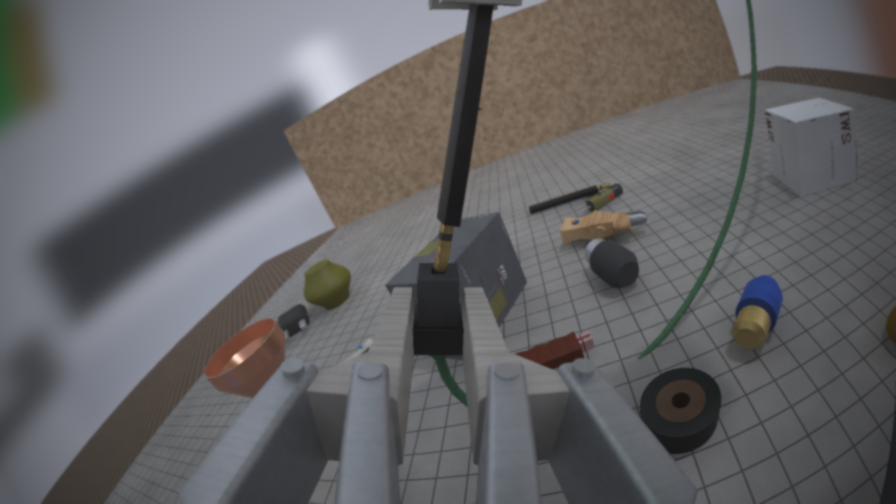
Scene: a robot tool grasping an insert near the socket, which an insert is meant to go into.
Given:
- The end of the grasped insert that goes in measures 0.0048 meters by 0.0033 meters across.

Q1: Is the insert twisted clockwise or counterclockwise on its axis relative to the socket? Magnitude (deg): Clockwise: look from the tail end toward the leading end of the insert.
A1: Can't tell exactly from this view: somewhere between 0.0° and 28.0° counterclockwise. I'd look again from closer, or from another side.
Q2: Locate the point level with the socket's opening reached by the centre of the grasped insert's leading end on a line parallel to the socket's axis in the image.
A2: (440, 272)
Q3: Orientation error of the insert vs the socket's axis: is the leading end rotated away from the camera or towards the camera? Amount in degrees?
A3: Towards, 6.7°
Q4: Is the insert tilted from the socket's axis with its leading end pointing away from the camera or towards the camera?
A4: Towards
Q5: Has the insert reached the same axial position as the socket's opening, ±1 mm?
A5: Yes
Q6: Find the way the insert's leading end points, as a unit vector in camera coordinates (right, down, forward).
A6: [-0.15, 0.96, 0.22]
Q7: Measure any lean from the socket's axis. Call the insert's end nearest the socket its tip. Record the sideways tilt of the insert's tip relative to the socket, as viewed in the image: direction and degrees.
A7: Left, 8.6°
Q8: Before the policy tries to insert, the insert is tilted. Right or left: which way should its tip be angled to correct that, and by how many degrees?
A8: Right, 8.6 degrees
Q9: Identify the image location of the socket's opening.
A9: (438, 270)
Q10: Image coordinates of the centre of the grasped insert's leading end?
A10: (440, 270)
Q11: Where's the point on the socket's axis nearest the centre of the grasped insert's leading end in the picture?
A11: (438, 268)
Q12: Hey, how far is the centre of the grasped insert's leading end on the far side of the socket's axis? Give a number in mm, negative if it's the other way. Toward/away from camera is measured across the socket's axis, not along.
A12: -1.3
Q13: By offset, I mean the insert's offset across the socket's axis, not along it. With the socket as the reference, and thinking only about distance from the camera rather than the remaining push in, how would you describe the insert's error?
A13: Closer to the camera than the target
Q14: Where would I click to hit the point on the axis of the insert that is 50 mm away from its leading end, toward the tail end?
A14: (467, 92)
